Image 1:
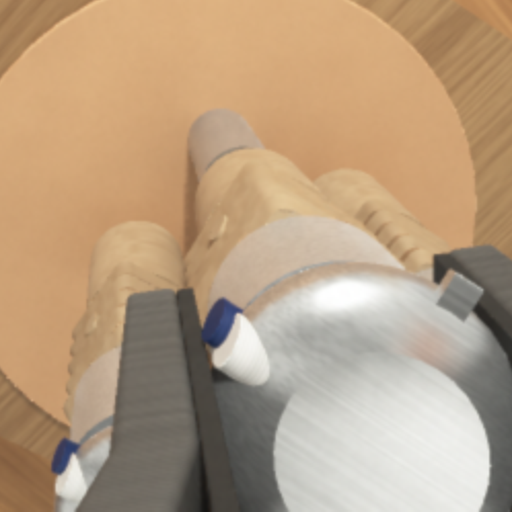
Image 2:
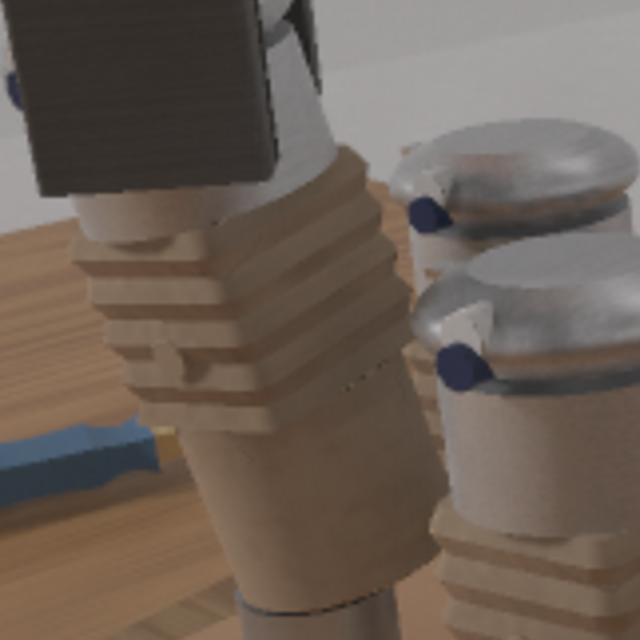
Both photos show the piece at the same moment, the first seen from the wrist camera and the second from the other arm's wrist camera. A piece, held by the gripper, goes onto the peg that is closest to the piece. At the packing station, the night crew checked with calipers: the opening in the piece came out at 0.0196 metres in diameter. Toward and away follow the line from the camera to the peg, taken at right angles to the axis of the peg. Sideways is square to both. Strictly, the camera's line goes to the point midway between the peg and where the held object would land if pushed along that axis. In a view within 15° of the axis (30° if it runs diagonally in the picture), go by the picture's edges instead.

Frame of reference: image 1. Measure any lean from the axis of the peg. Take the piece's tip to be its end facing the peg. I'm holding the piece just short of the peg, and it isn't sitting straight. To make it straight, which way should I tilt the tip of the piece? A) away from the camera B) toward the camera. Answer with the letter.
B
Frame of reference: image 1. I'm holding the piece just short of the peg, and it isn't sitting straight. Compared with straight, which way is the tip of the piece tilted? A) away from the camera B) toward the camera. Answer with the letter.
A
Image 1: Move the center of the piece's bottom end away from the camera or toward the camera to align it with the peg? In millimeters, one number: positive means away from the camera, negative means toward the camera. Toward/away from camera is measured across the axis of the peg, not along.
-5.0
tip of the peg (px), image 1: [241, 183]
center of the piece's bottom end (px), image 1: [253, 206]
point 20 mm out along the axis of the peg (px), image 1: [264, 230]
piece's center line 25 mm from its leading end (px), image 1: [276, 251]
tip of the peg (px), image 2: [314, 583]
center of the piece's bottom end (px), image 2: [351, 552]
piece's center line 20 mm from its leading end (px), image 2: [296, 408]
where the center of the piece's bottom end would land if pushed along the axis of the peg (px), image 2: [355, 573]
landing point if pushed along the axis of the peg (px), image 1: [250, 200]
